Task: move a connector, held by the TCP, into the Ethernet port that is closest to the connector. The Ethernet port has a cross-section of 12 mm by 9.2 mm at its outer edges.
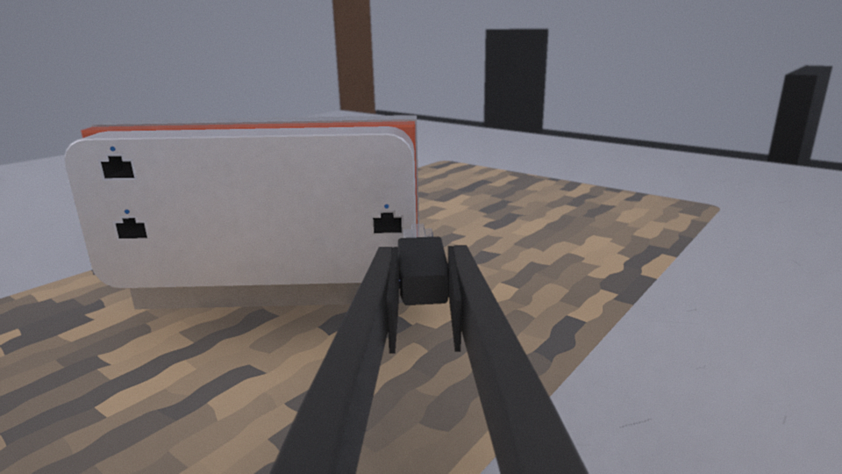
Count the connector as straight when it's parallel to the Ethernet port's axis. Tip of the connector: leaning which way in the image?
Left

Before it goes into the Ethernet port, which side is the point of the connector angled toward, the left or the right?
It's angled toward the left.

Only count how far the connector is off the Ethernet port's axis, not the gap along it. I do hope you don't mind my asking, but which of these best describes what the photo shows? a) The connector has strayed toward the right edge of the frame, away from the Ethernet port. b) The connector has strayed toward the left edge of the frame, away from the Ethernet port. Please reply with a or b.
a
